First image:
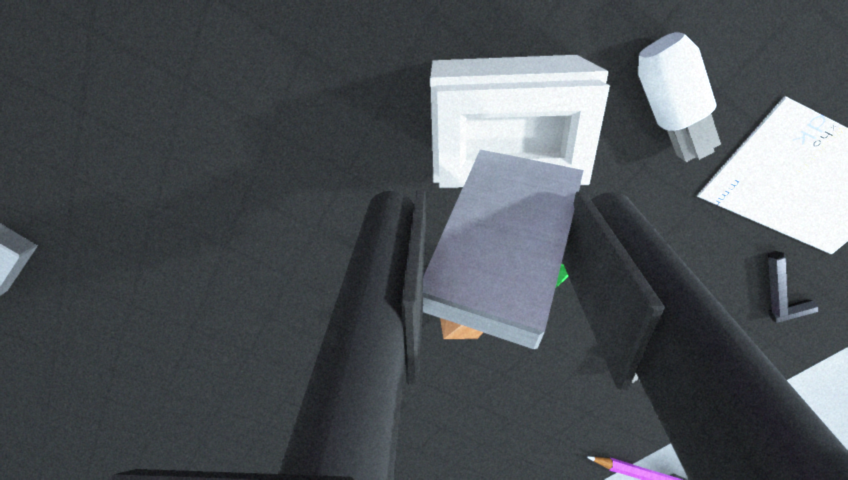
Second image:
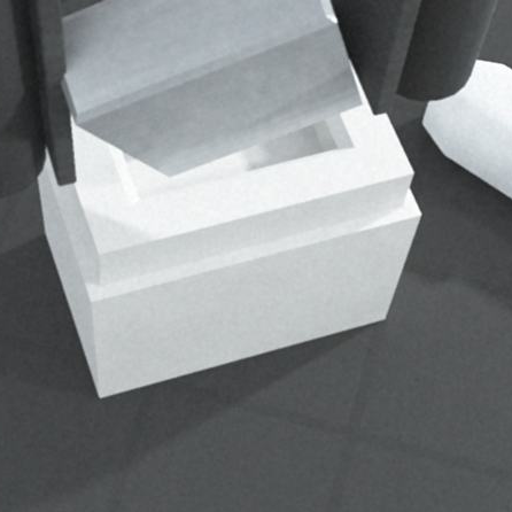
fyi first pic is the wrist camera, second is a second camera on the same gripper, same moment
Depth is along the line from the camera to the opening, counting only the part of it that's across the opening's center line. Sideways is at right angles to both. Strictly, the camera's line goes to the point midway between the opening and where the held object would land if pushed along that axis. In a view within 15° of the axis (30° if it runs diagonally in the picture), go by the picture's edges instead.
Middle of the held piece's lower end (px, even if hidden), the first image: (528, 170)
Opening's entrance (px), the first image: (517, 140)
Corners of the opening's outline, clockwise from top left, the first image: (466, 120), (573, 116), (566, 160), (465, 162)
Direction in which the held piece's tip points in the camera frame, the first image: [0.37, -0.79, 0.48]
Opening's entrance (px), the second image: (226, 130)
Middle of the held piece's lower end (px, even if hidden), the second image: (253, 105)
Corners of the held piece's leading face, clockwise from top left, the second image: (153, 109), (335, 38), (356, 102), (174, 171)
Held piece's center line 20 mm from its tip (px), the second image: (228, 75)
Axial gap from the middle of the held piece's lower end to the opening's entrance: 10.3 mm
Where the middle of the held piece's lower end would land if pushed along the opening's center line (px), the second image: (247, 155)
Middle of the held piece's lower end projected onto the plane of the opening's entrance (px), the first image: (521, 156)
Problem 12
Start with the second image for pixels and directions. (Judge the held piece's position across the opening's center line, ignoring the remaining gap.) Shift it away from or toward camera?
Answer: Away
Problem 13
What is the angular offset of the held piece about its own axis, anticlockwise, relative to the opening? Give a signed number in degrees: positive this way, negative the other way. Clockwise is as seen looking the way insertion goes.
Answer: -2
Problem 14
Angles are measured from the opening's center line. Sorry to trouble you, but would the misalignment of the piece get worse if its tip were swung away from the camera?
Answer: Yes
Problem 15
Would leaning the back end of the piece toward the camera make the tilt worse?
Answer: Yes
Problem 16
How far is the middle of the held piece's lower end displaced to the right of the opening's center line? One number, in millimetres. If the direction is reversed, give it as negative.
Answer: 3.3
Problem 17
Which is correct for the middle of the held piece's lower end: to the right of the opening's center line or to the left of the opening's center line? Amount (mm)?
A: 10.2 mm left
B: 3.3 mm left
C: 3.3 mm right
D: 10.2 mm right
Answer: C
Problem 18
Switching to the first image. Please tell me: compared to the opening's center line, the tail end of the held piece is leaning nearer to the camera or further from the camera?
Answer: Further
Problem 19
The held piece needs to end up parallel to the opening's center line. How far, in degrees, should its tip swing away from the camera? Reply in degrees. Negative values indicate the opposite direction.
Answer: 11
